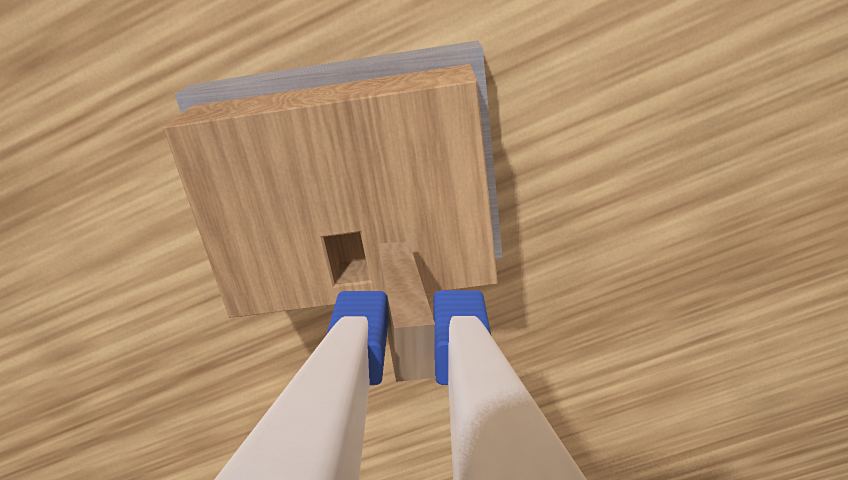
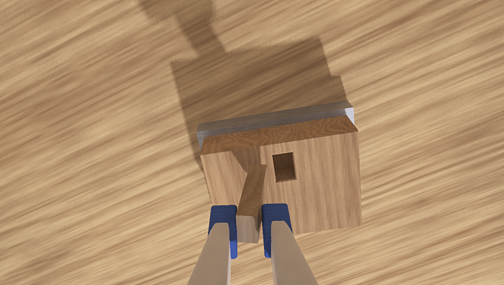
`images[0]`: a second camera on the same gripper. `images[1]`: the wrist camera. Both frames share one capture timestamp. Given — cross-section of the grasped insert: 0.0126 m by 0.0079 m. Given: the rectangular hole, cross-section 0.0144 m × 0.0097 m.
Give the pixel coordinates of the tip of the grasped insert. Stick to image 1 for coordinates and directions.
[393, 265]
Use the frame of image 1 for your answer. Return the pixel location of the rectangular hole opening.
[347, 260]
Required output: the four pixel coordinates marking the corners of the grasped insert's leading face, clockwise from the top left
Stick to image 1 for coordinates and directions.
[377, 243], [408, 241], [409, 285], [379, 288]
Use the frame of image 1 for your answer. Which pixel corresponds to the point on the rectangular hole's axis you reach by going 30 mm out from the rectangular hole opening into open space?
[332, 325]
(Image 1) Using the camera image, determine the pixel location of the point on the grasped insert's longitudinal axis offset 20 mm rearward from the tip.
[403, 305]
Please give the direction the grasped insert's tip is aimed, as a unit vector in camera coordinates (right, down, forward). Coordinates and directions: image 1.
[-0.15, -0.42, 0.90]
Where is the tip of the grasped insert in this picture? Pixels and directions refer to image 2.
[258, 176]
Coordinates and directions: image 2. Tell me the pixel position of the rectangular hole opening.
[284, 167]
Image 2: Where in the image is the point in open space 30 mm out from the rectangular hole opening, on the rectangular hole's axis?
[291, 202]
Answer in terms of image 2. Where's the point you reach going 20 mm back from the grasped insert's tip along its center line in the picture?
[253, 201]
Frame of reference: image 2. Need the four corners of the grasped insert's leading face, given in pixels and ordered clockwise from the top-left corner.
[249, 163], [266, 164], [267, 187], [250, 187]
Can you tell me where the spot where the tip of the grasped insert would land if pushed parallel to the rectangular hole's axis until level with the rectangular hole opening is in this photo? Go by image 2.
[258, 170]
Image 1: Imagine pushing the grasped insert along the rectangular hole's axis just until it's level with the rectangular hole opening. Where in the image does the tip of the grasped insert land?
[394, 255]
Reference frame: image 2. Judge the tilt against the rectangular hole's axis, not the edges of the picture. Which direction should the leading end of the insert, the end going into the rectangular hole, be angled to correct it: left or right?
left
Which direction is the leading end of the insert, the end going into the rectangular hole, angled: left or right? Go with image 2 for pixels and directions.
right
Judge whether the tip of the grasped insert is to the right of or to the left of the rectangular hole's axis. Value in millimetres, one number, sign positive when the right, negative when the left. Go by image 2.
-12.5
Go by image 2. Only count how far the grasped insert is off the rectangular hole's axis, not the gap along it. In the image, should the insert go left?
No
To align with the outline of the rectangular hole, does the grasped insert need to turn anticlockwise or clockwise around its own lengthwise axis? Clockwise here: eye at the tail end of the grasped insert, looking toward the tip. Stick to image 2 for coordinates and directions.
Anticlockwise
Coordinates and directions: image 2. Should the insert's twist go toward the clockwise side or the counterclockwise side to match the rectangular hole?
counterclockwise
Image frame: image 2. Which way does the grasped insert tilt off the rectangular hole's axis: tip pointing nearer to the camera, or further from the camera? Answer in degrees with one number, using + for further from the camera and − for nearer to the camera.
-1
